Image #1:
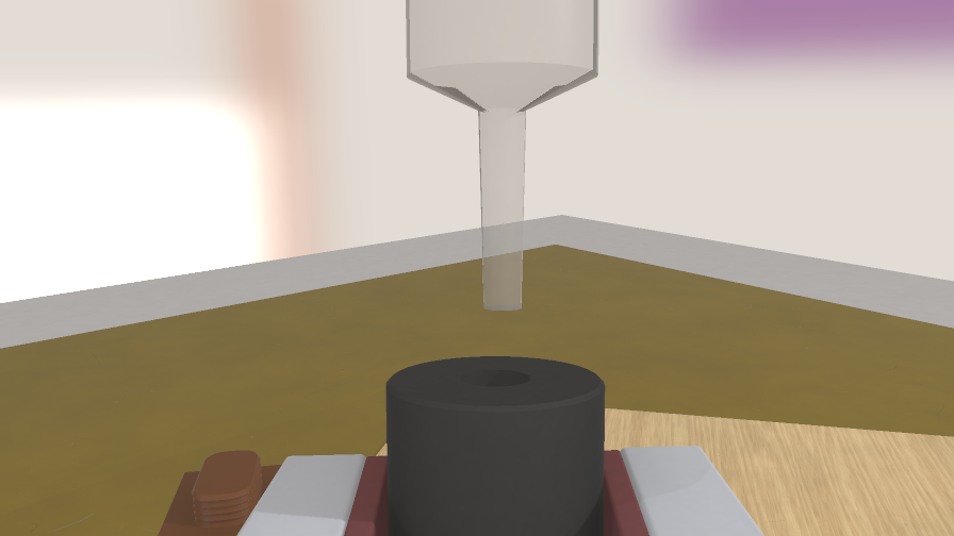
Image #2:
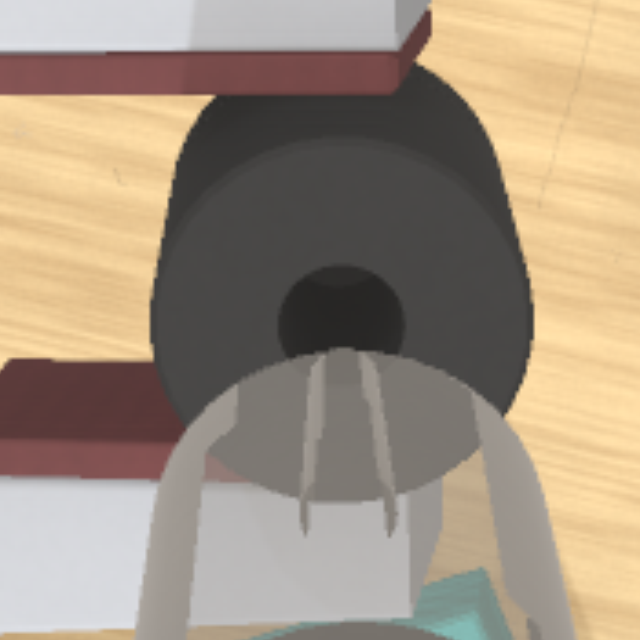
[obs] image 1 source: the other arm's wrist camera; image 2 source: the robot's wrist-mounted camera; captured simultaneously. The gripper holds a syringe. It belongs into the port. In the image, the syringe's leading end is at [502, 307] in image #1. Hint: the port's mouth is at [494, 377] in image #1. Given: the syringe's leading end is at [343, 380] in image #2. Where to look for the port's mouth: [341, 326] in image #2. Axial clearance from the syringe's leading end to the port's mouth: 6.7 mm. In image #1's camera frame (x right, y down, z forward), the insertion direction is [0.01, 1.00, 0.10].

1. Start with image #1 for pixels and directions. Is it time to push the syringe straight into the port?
Yes. It's lined up and straight, so slide it straight in.
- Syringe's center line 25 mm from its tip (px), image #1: [502, 34]
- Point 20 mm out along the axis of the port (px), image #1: [494, 164]
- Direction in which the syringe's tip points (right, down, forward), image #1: [0.01, 1.00, 0.10]
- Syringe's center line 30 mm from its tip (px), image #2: [352, 621]
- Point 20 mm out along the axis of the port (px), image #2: [346, 459]
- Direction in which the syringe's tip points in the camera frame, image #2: [0.03, -0.29, 0.96]
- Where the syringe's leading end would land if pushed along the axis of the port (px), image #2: [342, 339]
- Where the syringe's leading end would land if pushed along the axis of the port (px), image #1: [502, 377]
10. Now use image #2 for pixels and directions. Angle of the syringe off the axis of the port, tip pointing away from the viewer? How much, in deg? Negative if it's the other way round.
0
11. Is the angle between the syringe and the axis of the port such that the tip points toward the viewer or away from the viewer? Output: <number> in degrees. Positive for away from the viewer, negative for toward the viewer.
0
